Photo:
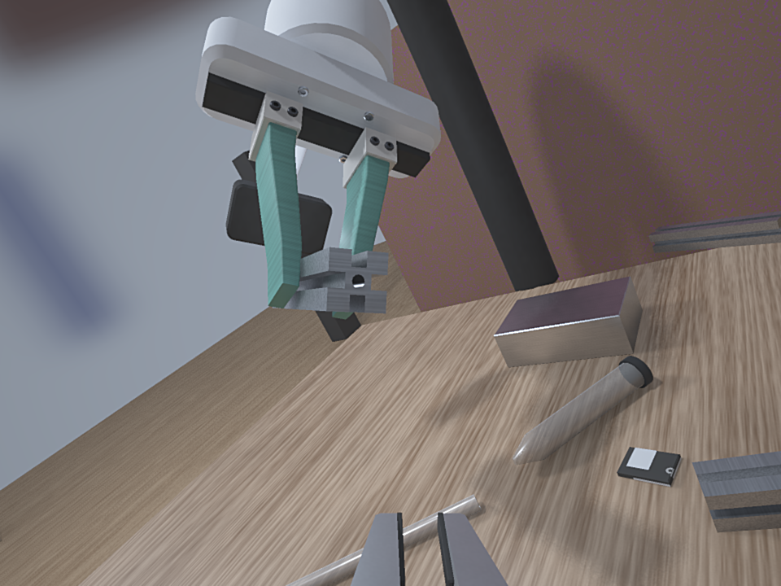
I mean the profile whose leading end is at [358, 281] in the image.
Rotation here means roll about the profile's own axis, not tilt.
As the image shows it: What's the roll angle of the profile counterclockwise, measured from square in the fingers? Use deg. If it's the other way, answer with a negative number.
+7.3
